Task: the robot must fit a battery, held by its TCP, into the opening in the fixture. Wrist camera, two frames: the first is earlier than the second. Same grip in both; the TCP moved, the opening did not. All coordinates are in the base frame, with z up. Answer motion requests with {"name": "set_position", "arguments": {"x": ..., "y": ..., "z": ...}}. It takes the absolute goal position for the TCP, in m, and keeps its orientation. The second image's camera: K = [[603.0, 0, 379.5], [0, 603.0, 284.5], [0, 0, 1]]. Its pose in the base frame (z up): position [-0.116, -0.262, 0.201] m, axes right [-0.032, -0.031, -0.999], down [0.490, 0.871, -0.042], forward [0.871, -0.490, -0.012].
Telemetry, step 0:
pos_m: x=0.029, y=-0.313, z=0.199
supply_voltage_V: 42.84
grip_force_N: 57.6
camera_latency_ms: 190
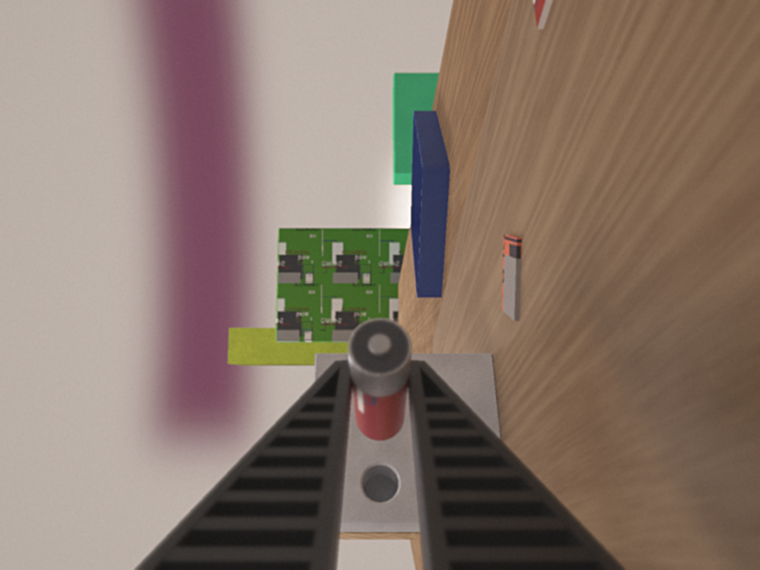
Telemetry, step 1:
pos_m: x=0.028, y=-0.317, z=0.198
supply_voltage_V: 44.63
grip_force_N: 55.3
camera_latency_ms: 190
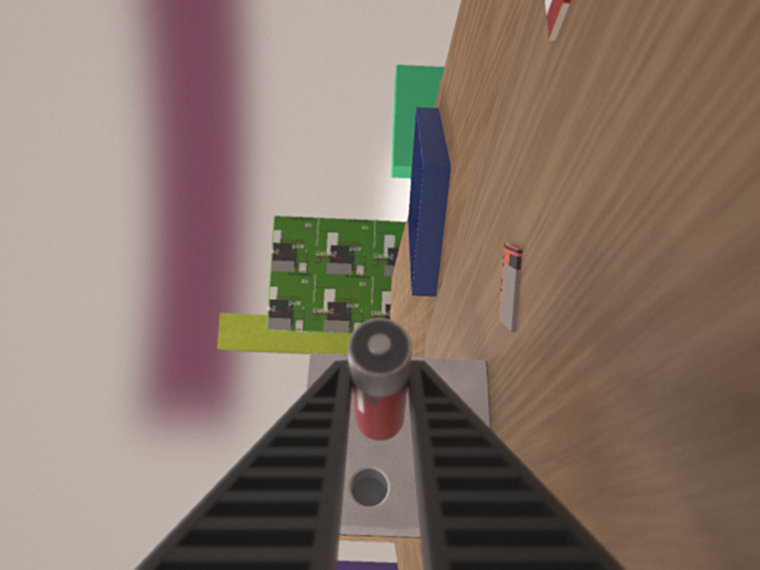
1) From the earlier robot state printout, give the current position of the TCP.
x=0.028, y=-0.317, z=0.198
